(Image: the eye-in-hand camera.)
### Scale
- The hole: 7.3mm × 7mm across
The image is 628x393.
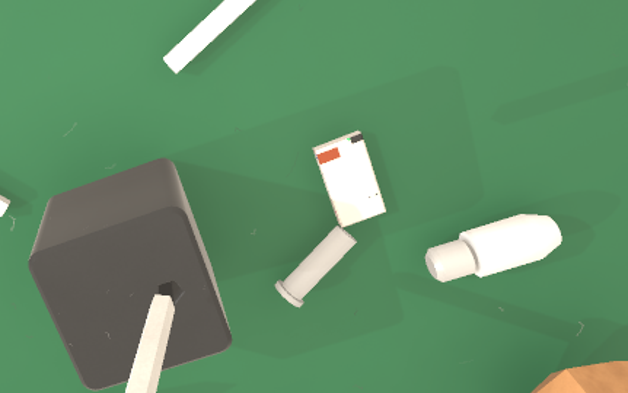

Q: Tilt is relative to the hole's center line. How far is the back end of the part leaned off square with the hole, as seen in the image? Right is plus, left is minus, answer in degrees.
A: -12°
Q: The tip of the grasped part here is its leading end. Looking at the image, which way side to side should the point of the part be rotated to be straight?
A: Left
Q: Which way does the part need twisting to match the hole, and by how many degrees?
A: Counterclockwise, 20°
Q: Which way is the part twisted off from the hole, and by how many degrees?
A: Clockwise, 20°
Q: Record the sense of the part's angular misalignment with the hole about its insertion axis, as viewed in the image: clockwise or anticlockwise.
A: clockwise
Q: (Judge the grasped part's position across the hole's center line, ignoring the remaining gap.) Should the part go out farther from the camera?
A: Yes
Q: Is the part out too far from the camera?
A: No
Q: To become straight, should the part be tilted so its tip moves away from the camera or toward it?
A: It should be tilted so its tip moves away from the camera.
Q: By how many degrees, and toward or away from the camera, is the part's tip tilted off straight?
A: 2 degrees, toward the camera.
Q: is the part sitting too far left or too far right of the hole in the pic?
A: too far left
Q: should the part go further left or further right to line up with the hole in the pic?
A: further right
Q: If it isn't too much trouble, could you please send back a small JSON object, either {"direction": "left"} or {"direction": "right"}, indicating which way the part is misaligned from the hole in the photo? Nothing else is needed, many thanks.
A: {"direction": "left"}
